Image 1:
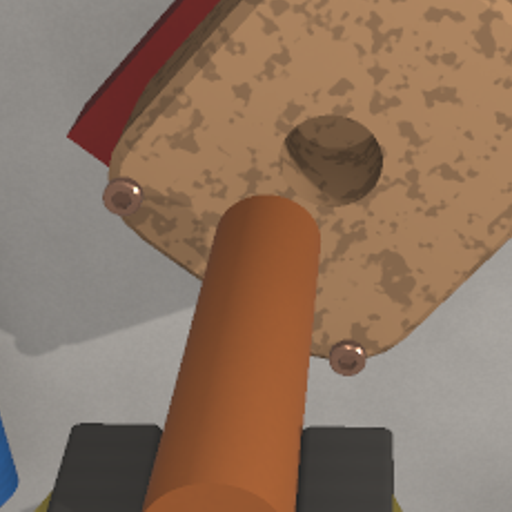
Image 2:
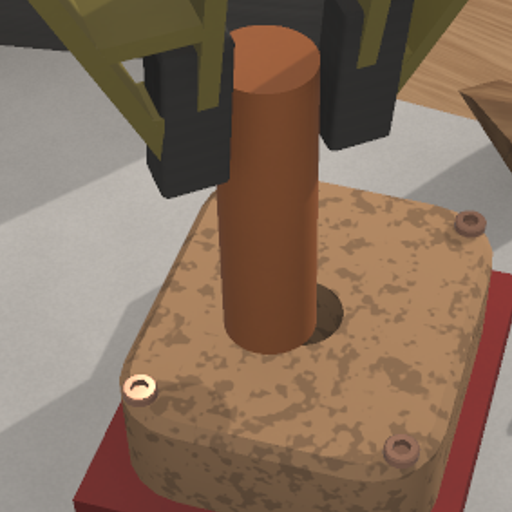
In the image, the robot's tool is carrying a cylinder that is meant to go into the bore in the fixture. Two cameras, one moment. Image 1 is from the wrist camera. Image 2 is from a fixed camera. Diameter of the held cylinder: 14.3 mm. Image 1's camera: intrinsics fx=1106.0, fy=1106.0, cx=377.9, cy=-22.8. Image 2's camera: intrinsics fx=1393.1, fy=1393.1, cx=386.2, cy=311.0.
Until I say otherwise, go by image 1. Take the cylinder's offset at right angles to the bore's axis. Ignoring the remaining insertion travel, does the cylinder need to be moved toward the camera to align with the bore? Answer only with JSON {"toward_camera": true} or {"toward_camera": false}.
{"toward_camera": true}
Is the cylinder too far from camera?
Yes
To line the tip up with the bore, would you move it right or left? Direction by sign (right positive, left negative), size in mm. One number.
7
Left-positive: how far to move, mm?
-7 mm
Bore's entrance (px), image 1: (331,161)
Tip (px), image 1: (267,241)
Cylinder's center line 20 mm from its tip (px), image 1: (251,335)
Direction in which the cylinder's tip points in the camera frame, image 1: [0.01, -0.33, 0.94]
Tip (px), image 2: (270,319)
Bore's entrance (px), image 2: (299,312)
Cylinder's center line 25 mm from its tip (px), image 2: (267,201)
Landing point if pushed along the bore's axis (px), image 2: (271,357)
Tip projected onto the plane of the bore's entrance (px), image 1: (274,205)
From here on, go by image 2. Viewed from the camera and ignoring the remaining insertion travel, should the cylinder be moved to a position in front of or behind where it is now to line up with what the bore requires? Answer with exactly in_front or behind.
behind
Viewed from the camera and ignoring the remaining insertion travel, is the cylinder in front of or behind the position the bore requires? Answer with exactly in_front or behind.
in_front
